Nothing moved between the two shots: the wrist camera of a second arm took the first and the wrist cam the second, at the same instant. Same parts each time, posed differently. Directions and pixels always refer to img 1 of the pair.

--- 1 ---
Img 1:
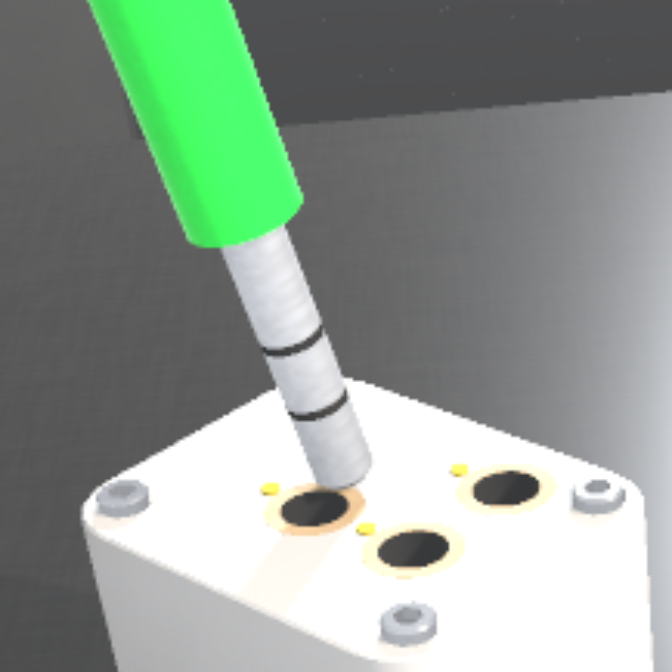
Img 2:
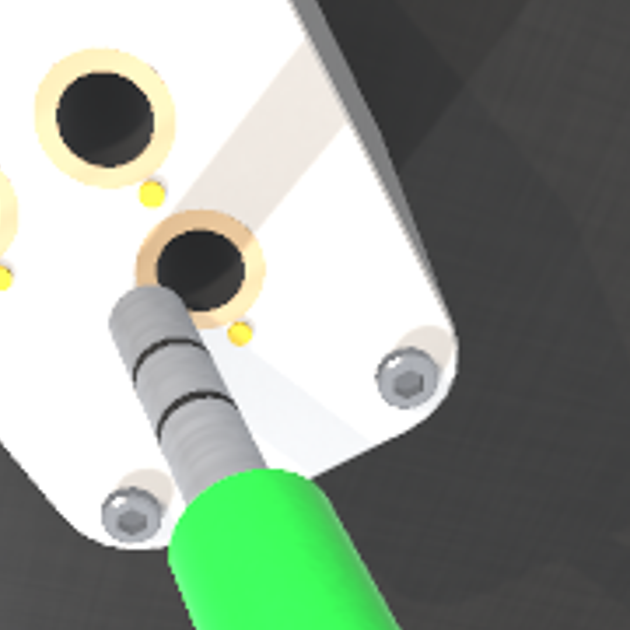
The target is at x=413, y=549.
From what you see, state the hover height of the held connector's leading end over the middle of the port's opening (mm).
0.8

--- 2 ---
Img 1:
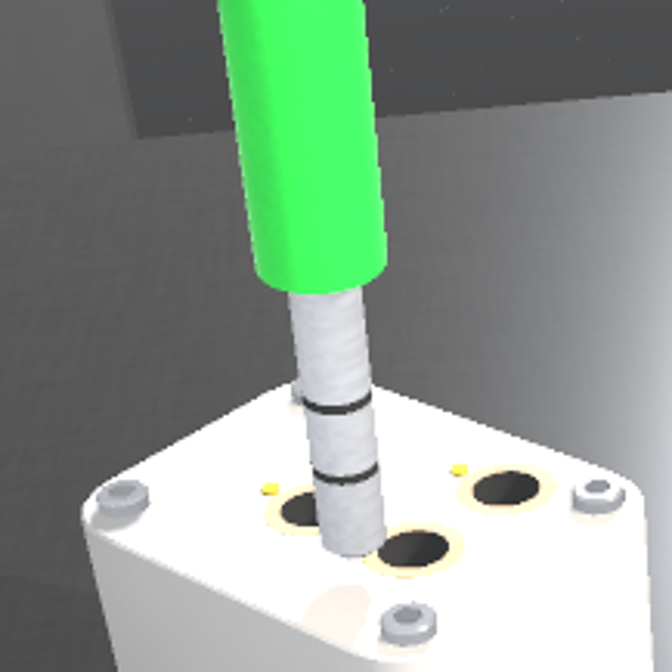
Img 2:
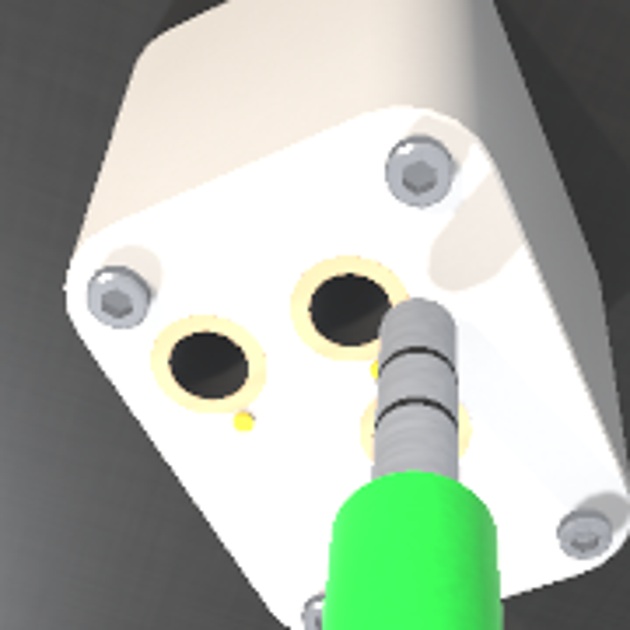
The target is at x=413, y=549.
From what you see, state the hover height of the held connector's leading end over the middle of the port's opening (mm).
2.4
